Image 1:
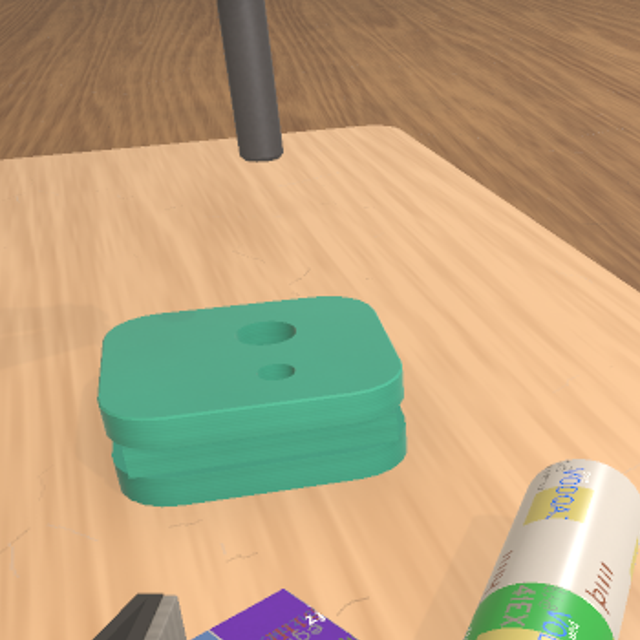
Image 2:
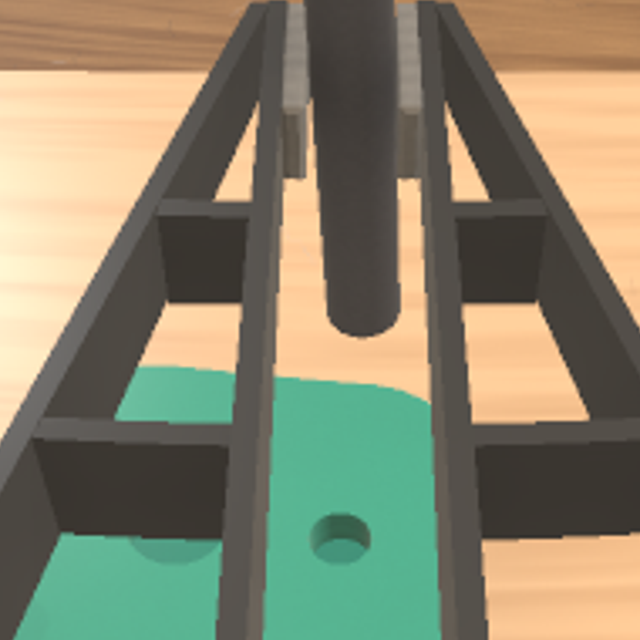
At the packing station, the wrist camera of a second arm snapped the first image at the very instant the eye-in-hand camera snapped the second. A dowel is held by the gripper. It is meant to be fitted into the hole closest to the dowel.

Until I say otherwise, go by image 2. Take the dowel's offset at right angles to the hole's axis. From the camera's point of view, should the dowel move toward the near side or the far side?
Toward the near side.

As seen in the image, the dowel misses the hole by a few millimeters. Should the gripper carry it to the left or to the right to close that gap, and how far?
To the left, 3.4 mm

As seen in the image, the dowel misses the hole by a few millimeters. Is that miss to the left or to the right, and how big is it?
To the right, 3.4 mm
